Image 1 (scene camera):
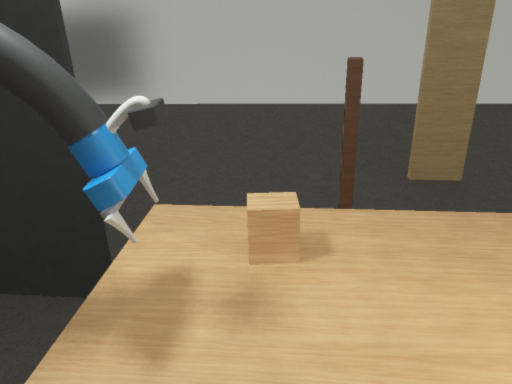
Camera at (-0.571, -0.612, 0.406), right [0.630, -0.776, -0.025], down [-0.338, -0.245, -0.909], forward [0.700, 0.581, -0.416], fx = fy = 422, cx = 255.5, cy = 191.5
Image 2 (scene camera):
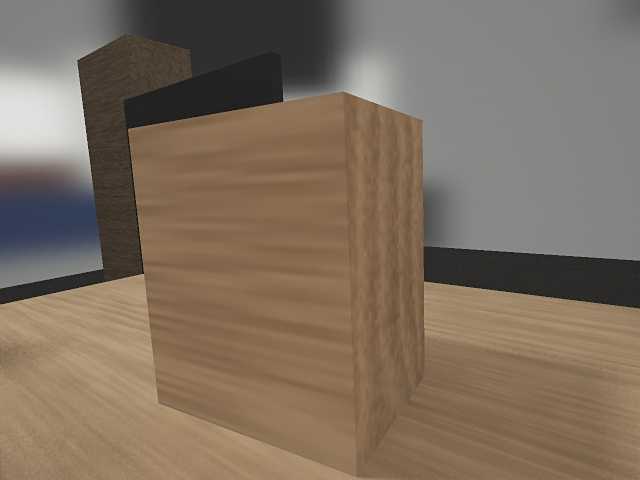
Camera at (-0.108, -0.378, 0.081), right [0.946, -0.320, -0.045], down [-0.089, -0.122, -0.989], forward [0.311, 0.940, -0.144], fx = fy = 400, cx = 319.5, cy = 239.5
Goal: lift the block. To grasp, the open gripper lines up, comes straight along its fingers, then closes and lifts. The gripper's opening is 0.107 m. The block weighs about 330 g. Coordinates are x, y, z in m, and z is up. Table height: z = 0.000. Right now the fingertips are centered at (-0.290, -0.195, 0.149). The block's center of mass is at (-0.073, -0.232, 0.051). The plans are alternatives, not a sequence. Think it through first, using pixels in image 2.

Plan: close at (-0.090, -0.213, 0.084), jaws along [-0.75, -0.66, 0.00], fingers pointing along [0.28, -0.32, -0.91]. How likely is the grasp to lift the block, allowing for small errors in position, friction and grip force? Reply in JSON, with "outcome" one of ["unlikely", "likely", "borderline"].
Open fingertips: (102, 182) and (303, 177)
Their height above the table: 0.084 m
Way in: clear.
The fingers overlap it by 0.022 m from their tips.
Width at the pads: 0.064 m
Once gripped, the pads press on it head-on.
Weight: about 330 g
Center of mass: (289, 263)
The pads can hold that.
Answer: {"outcome": "likely"}

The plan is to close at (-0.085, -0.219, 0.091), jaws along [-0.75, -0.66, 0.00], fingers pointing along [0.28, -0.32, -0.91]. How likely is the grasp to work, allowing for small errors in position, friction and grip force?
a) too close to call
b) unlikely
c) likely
Open fingertips: (114, 156) and (314, 163)
Their height above the table: 0.091 m
Way in: clear.
The fingers overlap it by 0.014 m from their tips.
Width at the pads: 0.064 m
Once gripped, the pads press on it head-on.
Weight: about 330 g
Center of mass: (289, 263)
The pads can hold that.
Answer: c

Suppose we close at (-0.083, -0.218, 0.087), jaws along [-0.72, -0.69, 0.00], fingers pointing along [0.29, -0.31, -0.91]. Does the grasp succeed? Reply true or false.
Open fingertips: (131, 167) and (314, 169)
Their height above the table: 0.087 m
Way in: clear.
The fingers overlap it by 0.018 m from their tips.
Width at the pads: 0.065 m
Once gripped, the pads press on it head-on.
Weight: about 330 g
Center of mass: (289, 263)
The pads can hold that.
Answer: true

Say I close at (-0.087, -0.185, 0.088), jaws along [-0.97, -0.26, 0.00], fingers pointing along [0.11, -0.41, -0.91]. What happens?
Open fingertips: (100, 175) and (323, 169)
Their height above the table: 0.088 m
Way in: clear.
The fingers overlap it by 0.008 m from their tips.
They only catch its edge, so the first finger pushes it aside.
Answer: A finger catches its edge, and pushes it aside.

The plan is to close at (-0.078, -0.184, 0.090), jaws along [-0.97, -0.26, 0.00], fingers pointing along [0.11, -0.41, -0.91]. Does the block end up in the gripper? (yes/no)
Open fingertips: (125, 168) and (339, 164)
Their height above the table: 0.090 m
Way in: clear.
The fingers overlap it by 0.013 m from their tips.
They only catch its edge, so the first finger pushes it aside.
Answer: no
